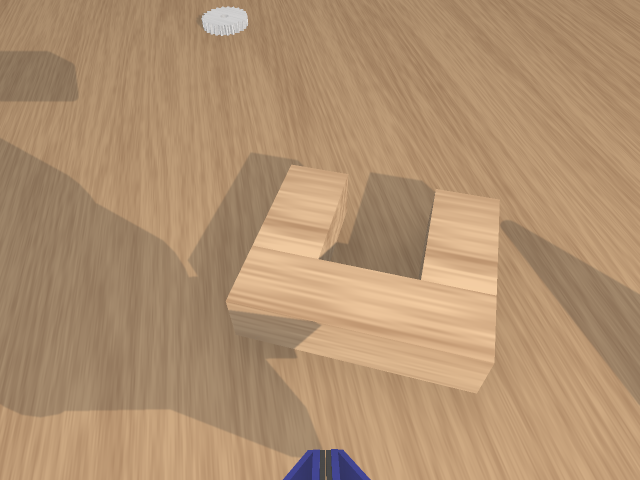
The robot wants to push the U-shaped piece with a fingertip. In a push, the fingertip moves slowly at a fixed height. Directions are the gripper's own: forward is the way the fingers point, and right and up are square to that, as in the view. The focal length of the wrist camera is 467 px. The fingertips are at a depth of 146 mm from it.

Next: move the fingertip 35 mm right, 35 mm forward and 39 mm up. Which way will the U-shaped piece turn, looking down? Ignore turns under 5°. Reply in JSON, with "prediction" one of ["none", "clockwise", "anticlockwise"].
{"prediction": "anticlockwise"}

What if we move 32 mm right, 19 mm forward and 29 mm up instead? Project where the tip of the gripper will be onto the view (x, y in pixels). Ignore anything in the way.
[413, 353]

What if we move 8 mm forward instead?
[325, 453]
